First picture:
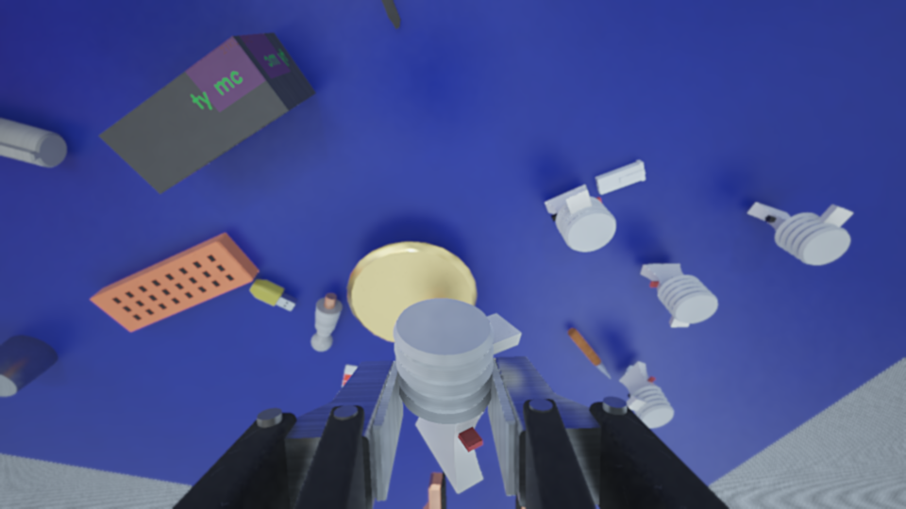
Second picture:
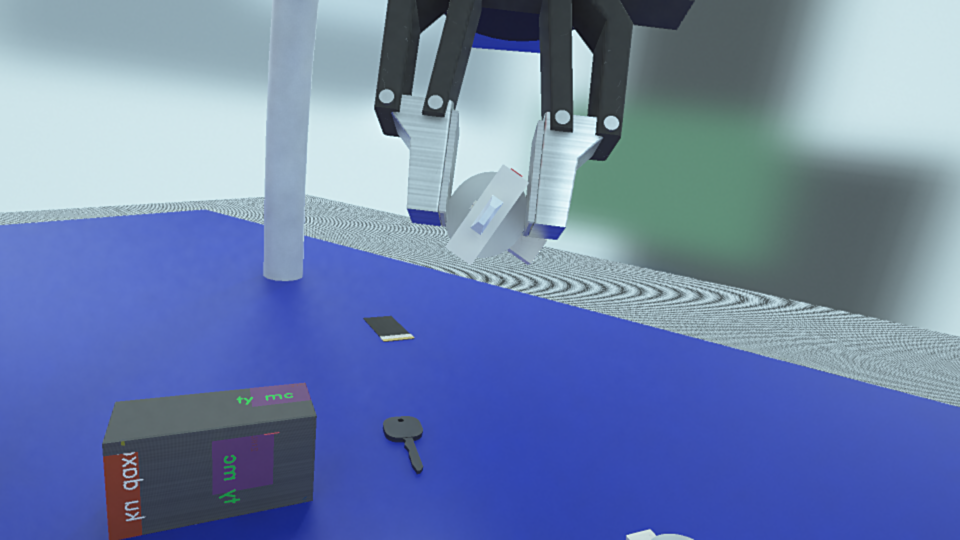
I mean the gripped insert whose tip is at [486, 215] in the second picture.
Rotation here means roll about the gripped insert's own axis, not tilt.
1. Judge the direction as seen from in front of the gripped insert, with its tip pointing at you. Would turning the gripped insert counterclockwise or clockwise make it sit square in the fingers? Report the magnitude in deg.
counterclockwise, 28°
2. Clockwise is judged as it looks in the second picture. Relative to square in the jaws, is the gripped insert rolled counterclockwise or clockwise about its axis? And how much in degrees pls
clockwise, 28°
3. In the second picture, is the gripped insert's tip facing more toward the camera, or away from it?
toward
